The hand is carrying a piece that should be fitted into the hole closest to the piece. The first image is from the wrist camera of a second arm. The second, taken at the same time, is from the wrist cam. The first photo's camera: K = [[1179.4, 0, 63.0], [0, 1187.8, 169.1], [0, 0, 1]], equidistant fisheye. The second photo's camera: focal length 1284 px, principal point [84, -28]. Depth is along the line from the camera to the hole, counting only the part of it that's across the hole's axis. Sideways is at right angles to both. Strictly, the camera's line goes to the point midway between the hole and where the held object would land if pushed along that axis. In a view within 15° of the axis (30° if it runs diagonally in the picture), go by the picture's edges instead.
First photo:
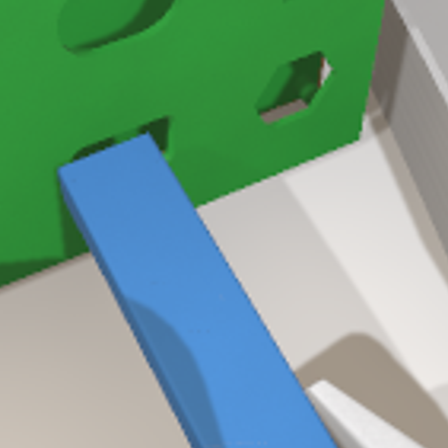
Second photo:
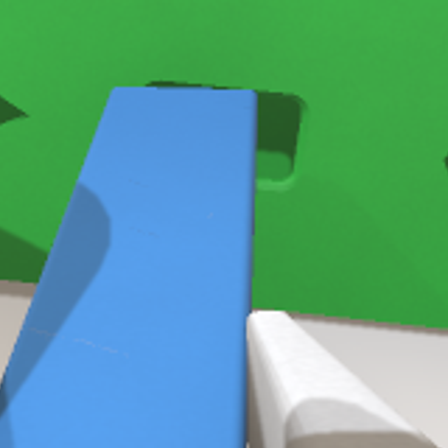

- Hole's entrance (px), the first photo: [124, 156]
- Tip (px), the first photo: [106, 166]
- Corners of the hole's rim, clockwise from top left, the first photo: [74, 154], [171, 117], [170, 159], [77, 196]
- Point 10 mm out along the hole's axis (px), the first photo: [147, 189]
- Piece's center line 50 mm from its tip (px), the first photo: [213, 358]
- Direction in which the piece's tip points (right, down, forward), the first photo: [-0.36, -0.68, 0.64]
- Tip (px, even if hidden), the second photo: [183, 123]
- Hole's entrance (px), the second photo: [219, 136]
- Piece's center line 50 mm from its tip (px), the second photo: [150, 293]
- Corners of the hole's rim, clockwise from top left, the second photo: [146, 85], [304, 102], [292, 186], [137, 169]
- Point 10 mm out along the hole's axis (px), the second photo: [222, 163]
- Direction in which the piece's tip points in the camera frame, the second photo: [0.14, -0.23, 0.96]
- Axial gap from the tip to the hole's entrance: 2.3 mm
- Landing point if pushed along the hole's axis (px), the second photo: [183, 118]
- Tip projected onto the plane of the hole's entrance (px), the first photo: [101, 158]
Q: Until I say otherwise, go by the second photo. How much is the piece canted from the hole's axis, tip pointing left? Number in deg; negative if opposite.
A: -4
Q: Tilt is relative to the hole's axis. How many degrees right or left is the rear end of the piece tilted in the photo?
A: 4° left.
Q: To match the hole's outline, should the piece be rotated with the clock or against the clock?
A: with
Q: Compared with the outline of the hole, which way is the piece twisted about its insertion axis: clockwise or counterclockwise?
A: It's twisted counterclockwise.
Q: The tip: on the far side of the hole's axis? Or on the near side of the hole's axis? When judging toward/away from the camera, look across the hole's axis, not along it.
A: Near side
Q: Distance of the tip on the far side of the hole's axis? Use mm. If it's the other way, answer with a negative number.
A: -3.0
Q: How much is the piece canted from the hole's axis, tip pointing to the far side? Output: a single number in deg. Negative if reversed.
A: +1
